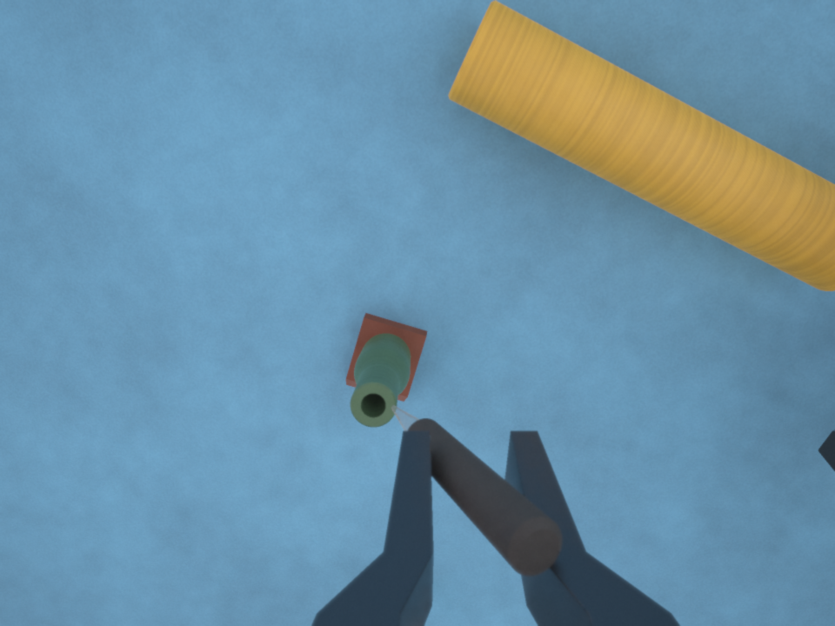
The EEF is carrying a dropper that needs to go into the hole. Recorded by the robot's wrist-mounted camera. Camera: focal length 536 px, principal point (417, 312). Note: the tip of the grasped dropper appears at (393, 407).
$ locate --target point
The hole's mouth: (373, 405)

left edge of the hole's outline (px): (360, 403)
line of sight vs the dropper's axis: 24°
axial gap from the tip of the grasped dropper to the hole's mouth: 7.8 mm
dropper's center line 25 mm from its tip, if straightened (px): (387, 450)
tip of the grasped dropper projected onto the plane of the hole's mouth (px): (394, 397)

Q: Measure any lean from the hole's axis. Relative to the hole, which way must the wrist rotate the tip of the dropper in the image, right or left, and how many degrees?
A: Right, 19 degrees

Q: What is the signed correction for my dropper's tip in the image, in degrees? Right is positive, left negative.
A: 19°

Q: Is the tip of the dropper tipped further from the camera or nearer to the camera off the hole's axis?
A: further

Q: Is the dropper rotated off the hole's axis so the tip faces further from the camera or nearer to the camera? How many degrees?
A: 5° further

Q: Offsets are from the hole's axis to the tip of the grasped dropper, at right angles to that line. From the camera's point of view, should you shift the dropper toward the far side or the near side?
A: The far side

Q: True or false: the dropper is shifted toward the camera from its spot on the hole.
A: True
